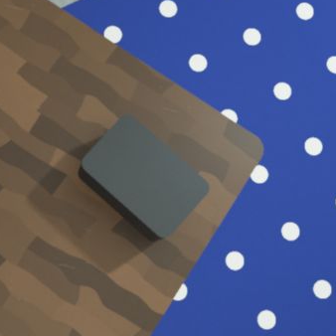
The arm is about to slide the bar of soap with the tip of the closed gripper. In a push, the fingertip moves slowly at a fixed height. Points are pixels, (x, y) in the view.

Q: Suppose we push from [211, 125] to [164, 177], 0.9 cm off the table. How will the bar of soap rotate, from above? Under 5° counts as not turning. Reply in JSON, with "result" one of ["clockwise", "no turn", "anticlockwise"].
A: {"result": "clockwise"}
